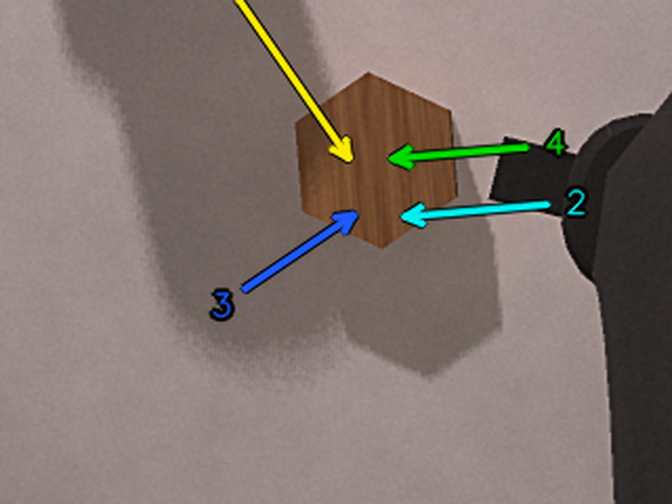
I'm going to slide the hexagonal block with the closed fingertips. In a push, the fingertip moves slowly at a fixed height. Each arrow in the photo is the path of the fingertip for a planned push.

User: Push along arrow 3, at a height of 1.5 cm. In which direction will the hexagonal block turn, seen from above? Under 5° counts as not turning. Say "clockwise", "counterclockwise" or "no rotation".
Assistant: counterclockwise
